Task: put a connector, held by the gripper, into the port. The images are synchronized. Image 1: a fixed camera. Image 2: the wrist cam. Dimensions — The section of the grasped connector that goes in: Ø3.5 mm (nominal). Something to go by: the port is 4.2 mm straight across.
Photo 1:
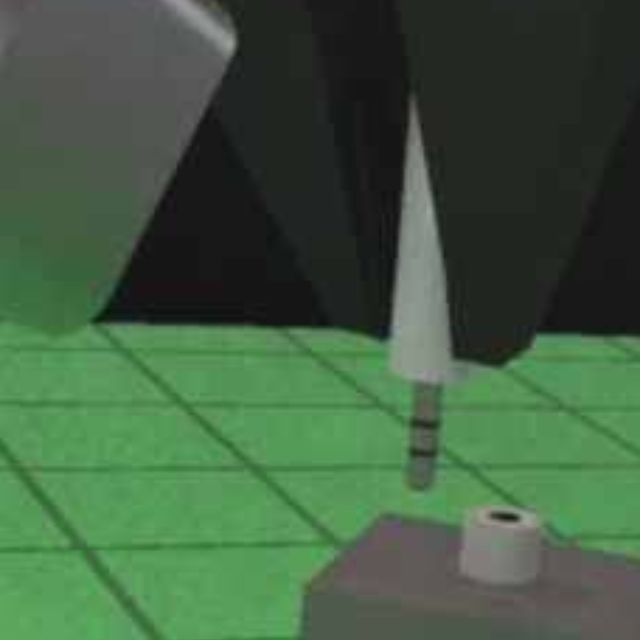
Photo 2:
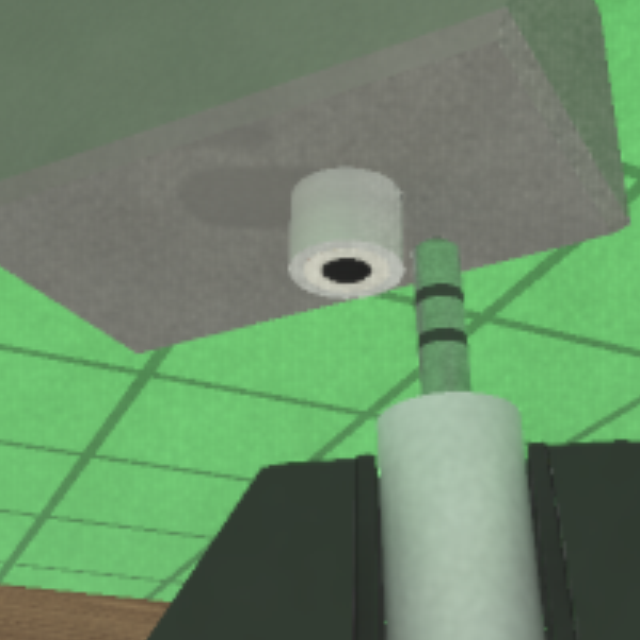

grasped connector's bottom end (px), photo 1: [419, 488]
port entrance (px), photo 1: [504, 516]
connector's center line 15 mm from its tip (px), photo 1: [430, 364]
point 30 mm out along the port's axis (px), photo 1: [536, 272]
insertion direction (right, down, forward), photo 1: [-0.14, 0.95, 0.27]
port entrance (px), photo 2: [346, 270]
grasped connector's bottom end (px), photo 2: [435, 246]
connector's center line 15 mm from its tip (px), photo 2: [449, 435]
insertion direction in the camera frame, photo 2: [-0.01, -0.87, 0.50]
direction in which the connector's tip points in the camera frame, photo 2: [-0.04, -0.87, 0.50]
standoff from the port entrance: 2.9 mm
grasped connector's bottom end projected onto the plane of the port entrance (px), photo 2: [433, 213]
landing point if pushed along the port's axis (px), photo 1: [416, 512]
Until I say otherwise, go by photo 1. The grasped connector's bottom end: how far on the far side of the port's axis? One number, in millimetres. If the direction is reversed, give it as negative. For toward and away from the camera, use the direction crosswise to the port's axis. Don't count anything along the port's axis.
-2.4
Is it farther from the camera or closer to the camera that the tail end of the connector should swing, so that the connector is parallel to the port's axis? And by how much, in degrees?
1 degree closer
